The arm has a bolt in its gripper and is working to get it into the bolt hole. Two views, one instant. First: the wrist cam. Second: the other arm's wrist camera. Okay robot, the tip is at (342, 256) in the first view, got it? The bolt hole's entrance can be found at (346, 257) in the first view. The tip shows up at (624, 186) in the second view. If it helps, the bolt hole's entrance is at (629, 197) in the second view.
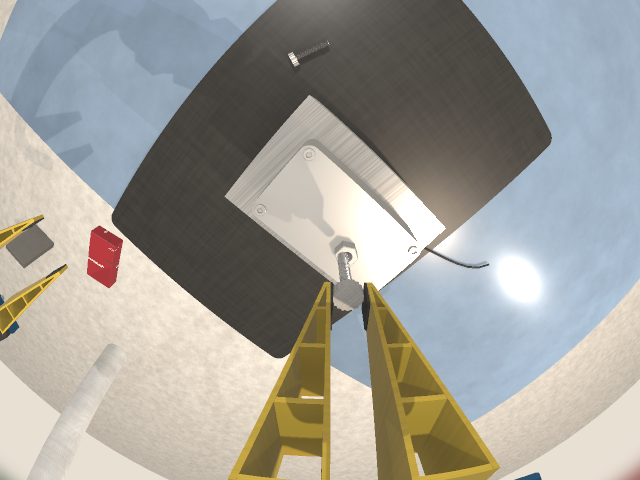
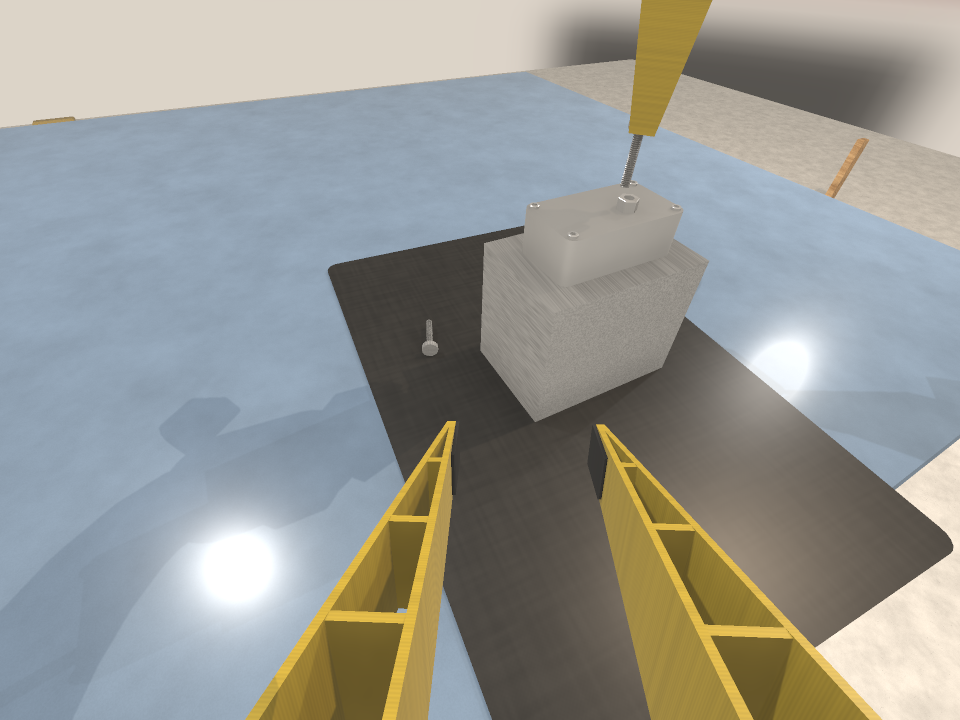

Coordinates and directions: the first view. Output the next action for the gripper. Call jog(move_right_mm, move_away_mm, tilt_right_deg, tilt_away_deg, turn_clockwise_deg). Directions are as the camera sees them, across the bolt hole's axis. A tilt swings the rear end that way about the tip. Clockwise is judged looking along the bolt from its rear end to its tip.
jog(2.3, 5.0, -2, -1, 0)
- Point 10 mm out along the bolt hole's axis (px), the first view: (347, 265)
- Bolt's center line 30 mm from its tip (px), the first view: (346, 287)
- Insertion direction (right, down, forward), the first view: [0.04, -0.42, 0.91]
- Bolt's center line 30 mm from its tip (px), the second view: (638, 136)
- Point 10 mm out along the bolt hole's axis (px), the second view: (633, 182)
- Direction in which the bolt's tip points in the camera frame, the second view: [-0.05, 0.73, 0.68]
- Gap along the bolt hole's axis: 7.8 mm
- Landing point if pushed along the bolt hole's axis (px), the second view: (621, 198)
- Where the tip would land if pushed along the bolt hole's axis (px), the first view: (342, 249)
